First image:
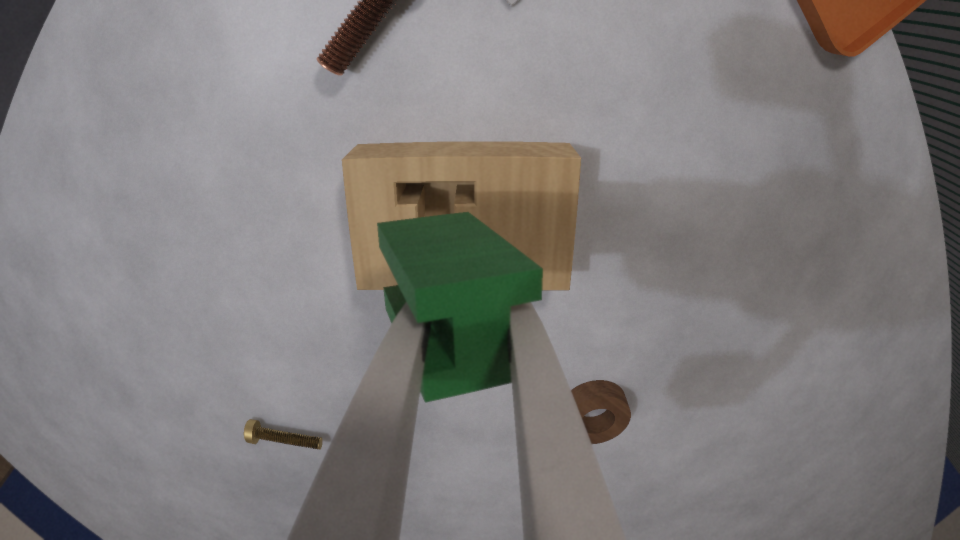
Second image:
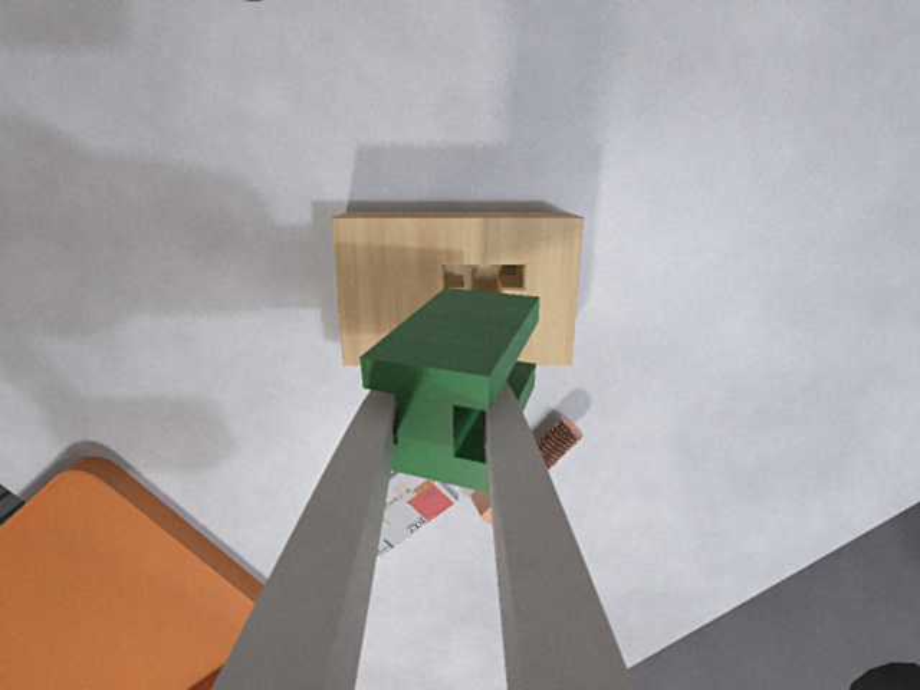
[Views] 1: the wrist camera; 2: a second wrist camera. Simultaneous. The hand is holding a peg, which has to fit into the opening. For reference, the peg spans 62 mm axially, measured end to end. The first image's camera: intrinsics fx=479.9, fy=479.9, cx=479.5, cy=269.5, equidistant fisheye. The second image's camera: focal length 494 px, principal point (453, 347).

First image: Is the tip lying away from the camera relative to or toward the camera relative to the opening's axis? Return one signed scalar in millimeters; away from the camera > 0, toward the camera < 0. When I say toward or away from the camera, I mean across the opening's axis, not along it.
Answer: -1.1
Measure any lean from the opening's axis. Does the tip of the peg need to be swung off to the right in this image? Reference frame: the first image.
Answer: Yes.
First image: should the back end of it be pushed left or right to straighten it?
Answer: left
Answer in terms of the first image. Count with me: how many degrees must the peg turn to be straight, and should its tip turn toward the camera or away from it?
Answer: 11 degrees, toward the camera.
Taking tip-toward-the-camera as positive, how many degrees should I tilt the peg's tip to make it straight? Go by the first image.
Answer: 11 degrees
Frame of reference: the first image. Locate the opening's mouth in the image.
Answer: (436, 219)
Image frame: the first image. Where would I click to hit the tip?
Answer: (426, 260)
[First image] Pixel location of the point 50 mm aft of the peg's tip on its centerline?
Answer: (468, 318)
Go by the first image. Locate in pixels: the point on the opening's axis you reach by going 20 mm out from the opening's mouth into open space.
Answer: (432, 237)
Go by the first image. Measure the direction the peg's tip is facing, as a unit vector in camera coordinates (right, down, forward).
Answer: [-0.34, -0.35, 0.87]
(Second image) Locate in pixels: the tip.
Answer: (490, 337)
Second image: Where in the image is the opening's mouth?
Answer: (483, 304)
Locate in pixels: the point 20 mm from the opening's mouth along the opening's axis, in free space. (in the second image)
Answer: (486, 316)
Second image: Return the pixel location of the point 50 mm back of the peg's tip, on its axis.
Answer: (440, 403)
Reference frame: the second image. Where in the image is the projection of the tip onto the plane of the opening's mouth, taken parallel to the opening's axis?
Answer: (483, 306)
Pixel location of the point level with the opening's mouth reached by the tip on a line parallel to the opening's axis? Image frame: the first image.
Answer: (435, 217)
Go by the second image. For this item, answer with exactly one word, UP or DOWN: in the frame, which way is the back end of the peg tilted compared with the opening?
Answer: DOWN
